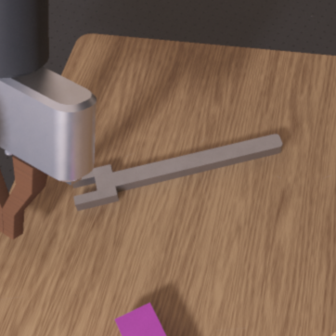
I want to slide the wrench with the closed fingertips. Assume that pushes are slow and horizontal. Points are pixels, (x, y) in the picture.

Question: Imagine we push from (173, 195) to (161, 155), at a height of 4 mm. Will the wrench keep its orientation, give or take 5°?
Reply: No
